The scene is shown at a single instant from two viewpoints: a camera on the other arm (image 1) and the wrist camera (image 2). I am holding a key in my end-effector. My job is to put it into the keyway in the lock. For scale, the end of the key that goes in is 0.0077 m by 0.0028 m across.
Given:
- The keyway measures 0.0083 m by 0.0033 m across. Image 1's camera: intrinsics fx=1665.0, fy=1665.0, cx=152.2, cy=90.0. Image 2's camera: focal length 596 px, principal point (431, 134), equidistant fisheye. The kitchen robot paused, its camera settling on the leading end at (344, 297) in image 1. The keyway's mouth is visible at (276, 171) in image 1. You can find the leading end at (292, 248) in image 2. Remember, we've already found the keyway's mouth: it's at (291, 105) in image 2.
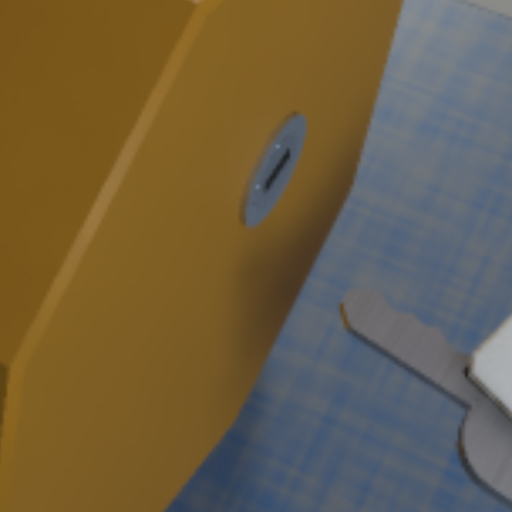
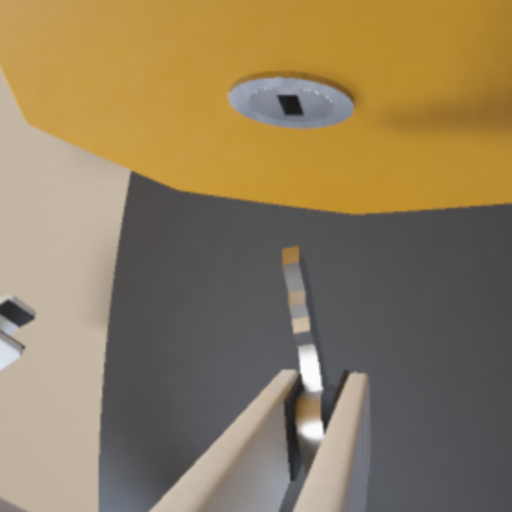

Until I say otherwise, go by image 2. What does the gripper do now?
Tilt the key's tail end 12° to the left, pivoting on its leading end. Turn it 4° clockwise, as seen from its tail end. Move the key 2.0 mm to the left and 14.7 mm nearer to the camera. Then slide it straight in.
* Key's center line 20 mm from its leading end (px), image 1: (457, 371)
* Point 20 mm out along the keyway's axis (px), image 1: (388, 225)
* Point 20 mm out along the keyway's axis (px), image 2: (280, 231)
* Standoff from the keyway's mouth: 20.1 mm
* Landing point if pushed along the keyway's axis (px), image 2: (299, 137)
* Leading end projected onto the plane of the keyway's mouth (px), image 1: (229, 240)

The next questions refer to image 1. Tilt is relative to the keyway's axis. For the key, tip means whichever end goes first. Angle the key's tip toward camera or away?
away

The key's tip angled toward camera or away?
toward

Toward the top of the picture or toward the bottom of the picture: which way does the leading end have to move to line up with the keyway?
Up

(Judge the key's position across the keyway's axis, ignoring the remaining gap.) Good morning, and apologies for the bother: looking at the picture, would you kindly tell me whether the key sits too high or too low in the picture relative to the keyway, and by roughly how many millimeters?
Too low, by 13.0 mm
